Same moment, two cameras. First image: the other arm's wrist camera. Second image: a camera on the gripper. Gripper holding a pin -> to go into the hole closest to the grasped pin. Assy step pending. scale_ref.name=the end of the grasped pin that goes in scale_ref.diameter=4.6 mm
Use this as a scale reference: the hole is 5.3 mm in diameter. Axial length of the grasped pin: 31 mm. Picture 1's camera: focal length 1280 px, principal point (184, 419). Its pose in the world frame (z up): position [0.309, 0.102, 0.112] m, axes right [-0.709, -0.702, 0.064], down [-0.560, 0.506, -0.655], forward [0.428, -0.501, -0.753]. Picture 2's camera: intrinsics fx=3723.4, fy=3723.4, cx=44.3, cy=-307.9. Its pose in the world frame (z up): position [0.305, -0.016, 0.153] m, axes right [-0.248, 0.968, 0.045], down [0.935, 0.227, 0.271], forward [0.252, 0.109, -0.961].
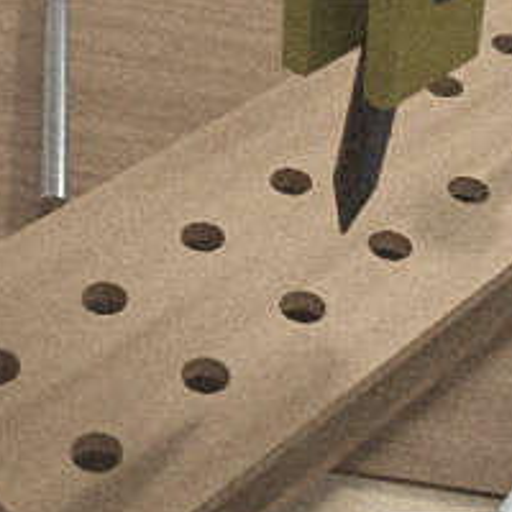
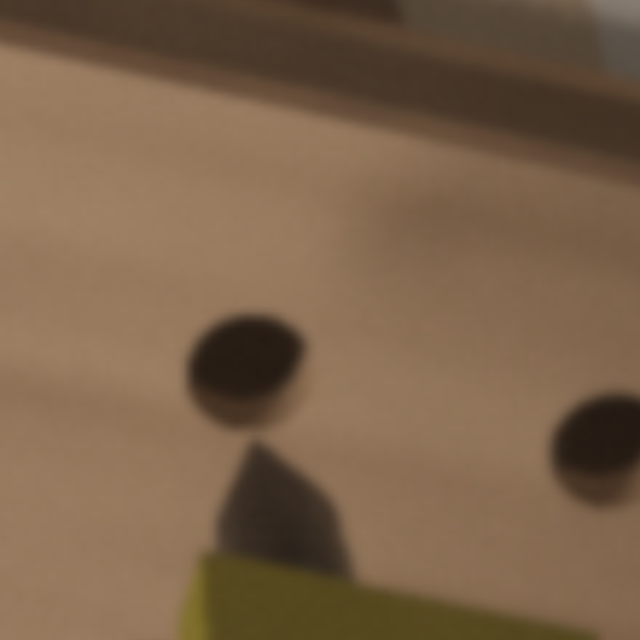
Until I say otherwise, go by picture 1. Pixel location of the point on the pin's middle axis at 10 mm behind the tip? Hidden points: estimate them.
(360, 156)
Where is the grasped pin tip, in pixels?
(342, 232)
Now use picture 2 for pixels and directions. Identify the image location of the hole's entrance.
(249, 372)
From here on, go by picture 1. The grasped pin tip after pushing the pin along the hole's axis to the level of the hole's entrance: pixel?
(326, 310)
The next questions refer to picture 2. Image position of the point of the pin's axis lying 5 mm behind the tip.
(271, 507)
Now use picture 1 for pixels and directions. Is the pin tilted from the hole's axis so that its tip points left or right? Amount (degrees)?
1.3° left
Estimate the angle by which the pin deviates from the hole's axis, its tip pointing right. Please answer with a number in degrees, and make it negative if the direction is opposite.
-1.3
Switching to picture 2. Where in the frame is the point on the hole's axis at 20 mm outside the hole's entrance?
(304, 621)
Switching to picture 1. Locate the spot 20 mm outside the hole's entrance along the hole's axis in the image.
(329, 162)
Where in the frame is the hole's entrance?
(302, 306)
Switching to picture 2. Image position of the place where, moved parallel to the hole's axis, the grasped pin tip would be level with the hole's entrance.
(228, 316)
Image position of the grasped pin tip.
(256, 447)
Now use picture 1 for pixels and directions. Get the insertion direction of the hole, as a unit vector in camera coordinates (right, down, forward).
[-0.06, 0.66, 0.75]
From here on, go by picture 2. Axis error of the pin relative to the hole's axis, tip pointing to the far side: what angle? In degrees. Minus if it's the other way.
1.5
